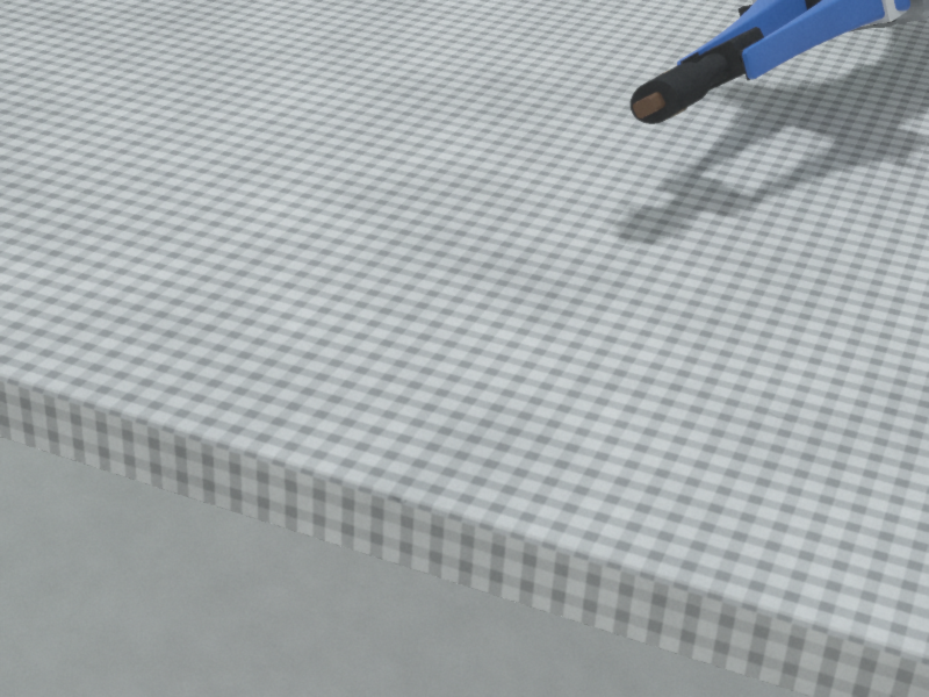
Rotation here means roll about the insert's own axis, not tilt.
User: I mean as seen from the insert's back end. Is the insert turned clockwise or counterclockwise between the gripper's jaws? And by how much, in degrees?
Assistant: 14° clockwise
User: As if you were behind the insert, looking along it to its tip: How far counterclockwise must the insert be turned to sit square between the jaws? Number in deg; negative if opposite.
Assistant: 14
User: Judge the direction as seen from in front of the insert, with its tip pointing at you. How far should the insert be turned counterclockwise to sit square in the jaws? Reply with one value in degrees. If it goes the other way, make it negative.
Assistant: -14
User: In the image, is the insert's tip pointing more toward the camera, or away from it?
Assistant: toward
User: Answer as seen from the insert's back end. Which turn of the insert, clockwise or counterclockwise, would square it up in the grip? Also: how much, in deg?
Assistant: 14° counterclockwise
